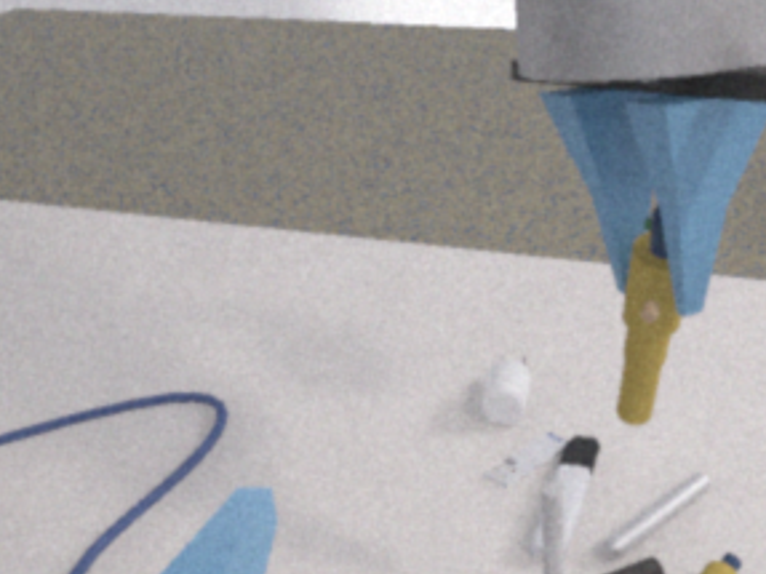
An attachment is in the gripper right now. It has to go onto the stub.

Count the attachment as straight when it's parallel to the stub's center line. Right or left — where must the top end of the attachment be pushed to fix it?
It must be pushed to the left.
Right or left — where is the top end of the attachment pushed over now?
It is pushed over to the right.
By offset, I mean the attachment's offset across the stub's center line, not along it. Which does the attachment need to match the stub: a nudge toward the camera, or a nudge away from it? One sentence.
It needs a nudge toward the camera.
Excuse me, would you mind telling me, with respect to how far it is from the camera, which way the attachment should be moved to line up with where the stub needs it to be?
Nearer the camera
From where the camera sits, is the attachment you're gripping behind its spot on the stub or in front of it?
Behind
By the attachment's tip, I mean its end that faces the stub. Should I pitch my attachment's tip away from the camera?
No.
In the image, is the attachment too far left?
No
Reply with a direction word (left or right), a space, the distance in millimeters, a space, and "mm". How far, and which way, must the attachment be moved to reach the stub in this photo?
left 24.8 mm
